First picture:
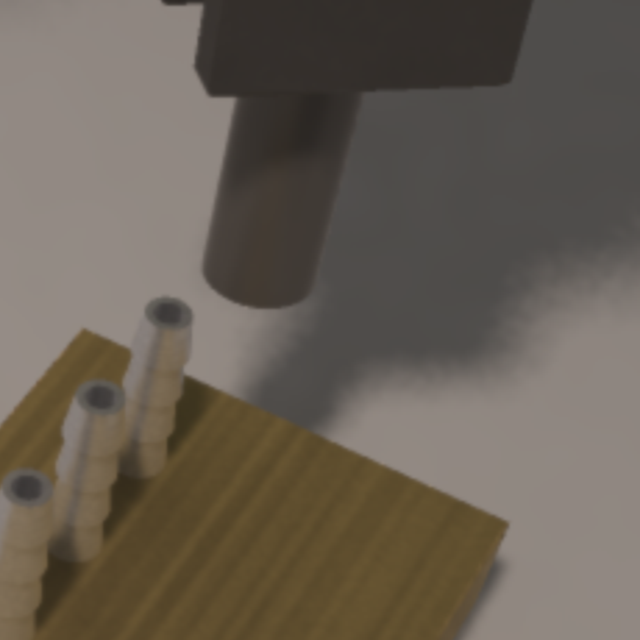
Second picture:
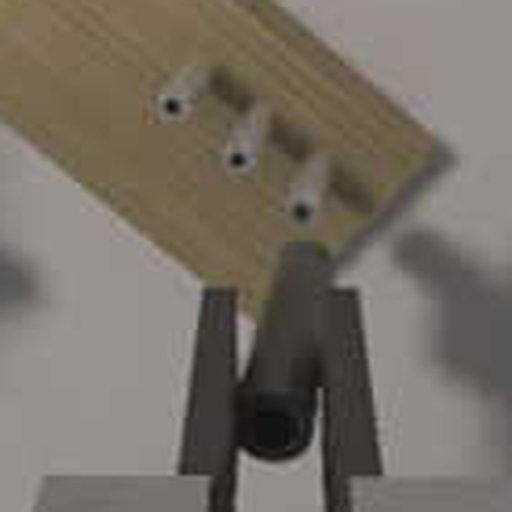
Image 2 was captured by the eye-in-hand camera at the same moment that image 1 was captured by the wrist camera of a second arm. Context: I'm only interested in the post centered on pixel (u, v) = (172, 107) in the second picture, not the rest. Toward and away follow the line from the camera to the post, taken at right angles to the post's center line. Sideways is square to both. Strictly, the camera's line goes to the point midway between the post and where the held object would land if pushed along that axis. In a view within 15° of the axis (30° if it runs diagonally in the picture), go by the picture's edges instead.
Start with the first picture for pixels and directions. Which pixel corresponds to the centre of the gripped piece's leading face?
(258, 274)
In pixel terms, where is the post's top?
(27, 487)
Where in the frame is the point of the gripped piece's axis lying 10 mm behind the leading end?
(281, 174)
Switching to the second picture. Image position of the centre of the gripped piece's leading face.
(304, 268)
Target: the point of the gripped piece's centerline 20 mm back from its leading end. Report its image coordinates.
(288, 346)
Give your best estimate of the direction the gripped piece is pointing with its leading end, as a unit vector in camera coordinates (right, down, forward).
[0.14, -0.39, 0.91]
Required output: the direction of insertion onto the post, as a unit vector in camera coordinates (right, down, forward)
[0.18, -0.40, 0.90]
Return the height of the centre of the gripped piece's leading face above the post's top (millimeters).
3.0
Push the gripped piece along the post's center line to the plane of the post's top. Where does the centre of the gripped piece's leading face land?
(307, 258)
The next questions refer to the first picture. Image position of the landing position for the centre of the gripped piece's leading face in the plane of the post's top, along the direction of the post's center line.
(251, 301)
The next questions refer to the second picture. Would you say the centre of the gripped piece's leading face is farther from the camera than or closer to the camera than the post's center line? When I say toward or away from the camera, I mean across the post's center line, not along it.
farther
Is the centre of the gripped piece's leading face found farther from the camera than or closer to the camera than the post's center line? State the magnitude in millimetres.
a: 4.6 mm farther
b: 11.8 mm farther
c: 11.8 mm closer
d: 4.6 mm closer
b
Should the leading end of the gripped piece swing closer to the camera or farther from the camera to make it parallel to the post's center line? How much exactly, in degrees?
1 deg closer
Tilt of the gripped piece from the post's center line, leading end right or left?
left
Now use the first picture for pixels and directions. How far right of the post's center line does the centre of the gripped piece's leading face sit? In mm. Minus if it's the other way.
13.6
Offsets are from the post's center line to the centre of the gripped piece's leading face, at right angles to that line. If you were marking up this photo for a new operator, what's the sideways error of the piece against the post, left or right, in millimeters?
Right, 13.6 mm
